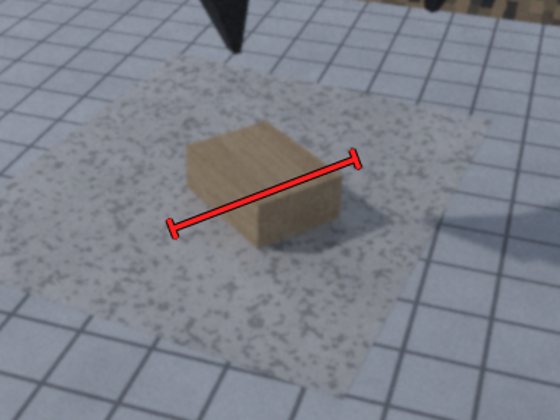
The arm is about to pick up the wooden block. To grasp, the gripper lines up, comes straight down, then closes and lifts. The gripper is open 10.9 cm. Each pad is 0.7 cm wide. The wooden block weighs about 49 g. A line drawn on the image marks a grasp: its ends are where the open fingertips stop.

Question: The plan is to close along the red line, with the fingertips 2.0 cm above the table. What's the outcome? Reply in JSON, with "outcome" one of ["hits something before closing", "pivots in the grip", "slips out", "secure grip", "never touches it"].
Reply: {"outcome": "secure grip"}
